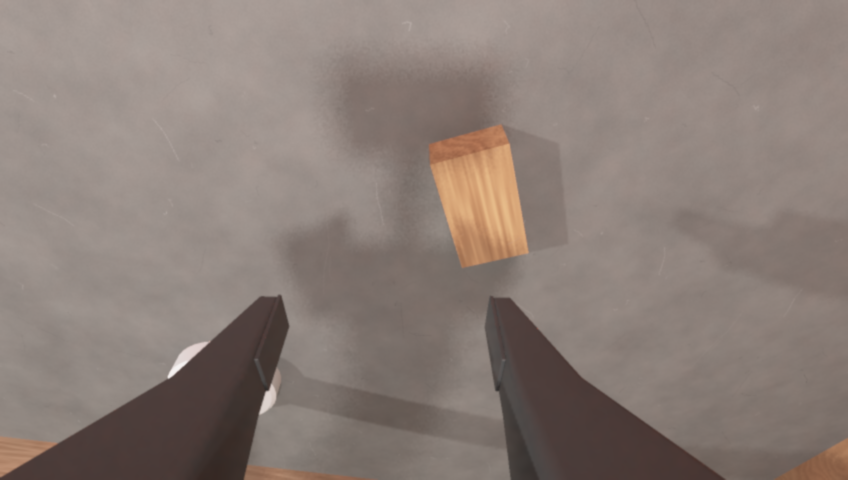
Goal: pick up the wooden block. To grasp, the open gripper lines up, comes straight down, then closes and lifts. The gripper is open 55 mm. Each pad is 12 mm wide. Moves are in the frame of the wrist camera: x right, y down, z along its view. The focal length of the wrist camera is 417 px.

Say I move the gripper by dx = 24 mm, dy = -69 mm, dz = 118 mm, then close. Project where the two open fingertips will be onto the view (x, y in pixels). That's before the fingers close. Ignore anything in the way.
(399, 150) and (497, 151)

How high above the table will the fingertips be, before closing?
13 mm

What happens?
A finger hits the wooden block on the way in.

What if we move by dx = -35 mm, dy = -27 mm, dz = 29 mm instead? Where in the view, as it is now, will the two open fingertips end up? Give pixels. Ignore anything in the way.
(212, 218) and (373, 219)

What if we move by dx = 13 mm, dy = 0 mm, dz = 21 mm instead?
(349, 299) and (518, 300)

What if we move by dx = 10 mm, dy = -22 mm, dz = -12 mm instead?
(308, 226) and (532, 228)

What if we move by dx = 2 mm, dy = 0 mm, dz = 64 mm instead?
(339, 285) and (468, 286)

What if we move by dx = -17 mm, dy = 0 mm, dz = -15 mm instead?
(190, 321) and (423, 322)

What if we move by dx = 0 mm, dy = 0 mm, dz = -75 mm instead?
(13, 449) and (606, 447)

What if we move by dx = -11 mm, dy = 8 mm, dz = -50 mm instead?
(102, 421) and (463, 421)

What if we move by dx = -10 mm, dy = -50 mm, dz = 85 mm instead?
(323, 175) and (438, 177)
